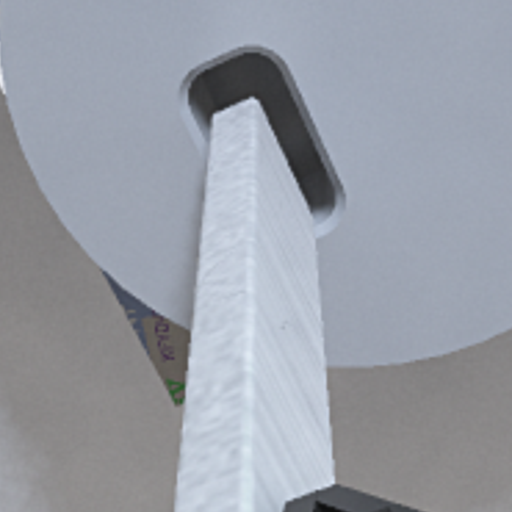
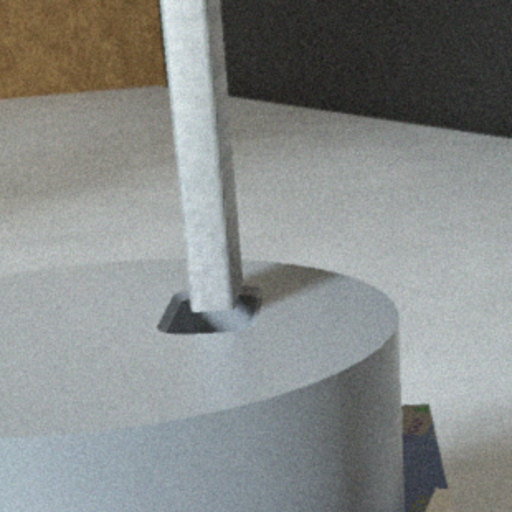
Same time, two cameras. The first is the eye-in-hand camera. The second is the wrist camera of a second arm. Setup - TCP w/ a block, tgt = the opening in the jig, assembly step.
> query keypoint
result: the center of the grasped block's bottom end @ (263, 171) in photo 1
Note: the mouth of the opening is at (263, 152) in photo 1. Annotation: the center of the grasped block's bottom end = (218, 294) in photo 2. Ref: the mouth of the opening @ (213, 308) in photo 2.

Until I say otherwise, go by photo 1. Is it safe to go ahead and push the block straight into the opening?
Yes. It's lined up and straight, so slide it straight in.
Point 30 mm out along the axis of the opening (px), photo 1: (263, 262)
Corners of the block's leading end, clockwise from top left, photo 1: (209, 116), (255, 95), (316, 224), (271, 243)
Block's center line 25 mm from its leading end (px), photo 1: (263, 263)
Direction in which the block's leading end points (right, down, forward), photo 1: [0.00, -0.47, 0.88]
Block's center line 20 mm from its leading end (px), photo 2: (204, 138)
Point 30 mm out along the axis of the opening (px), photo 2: (190, 66)
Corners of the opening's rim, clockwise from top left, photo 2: (182, 290), (258, 286), (248, 329), (161, 333)
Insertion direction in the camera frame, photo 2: [0.05, 0.93, 0.37]
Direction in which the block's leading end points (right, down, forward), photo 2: [0.05, 0.93, 0.37]
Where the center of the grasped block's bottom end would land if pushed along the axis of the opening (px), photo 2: (219, 305)
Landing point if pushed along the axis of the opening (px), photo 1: (263, 167)
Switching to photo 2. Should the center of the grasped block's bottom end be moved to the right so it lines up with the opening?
No
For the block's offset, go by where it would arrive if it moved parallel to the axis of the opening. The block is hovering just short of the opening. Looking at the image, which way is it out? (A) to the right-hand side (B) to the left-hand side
A
